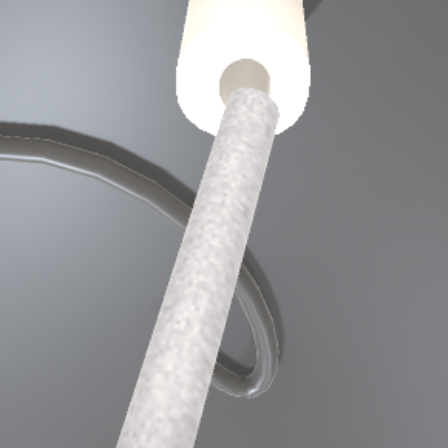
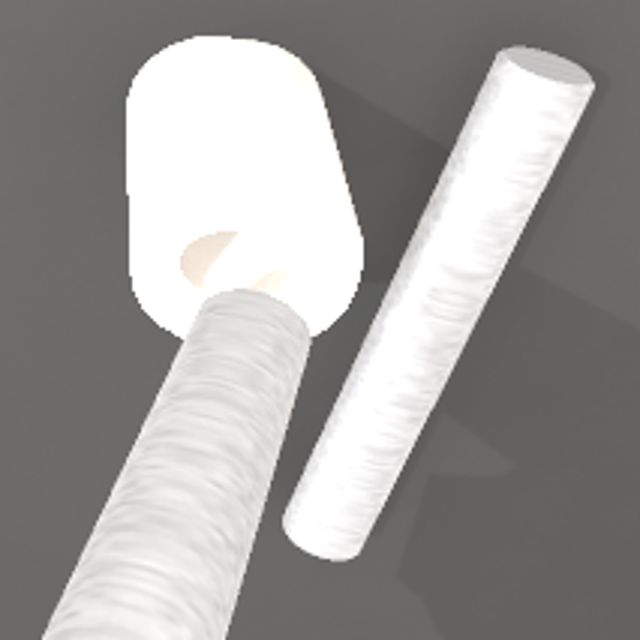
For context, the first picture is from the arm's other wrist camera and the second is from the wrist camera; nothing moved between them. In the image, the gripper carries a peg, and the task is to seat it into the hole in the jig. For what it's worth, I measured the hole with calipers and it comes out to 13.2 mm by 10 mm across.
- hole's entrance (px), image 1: (244, 88)
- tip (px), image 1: (253, 106)
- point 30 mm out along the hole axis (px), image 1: (241, 197)
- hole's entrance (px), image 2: (236, 267)
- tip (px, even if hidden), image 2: (254, 326)
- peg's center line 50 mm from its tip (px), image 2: (140, 623)
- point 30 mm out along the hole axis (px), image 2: (265, 471)
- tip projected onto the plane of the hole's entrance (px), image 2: (247, 280)
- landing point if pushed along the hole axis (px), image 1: (254, 82)
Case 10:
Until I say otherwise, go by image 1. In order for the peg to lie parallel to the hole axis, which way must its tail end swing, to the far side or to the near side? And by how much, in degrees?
near side, 17.7 degrees
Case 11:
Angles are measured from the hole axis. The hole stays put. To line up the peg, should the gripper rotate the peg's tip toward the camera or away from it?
Rotate the tip 17.7° away from the camera.
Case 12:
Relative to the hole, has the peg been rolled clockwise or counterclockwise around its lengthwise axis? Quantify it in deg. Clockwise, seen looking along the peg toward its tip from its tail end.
counterclockwise, 3.9 degrees
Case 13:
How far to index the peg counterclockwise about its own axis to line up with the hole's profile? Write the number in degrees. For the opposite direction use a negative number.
-3.9
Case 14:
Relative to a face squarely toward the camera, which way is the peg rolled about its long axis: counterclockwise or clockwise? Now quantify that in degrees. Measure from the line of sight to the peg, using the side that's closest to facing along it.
counterclockwise, 11.9 degrees
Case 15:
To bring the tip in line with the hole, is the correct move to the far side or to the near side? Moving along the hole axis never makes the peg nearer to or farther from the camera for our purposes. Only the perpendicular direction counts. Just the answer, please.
far side
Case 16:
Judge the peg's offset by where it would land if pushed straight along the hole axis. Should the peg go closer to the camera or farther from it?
Farther
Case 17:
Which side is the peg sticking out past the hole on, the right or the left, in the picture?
right
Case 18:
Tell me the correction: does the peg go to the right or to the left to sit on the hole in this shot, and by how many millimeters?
To the left, 2 millimeters
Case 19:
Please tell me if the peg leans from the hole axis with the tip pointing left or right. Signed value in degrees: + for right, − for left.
12.1
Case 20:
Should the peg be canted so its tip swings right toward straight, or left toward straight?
Left
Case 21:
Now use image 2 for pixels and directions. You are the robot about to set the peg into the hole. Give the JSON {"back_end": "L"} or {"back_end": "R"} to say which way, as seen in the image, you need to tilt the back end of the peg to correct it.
{"back_end": "R"}
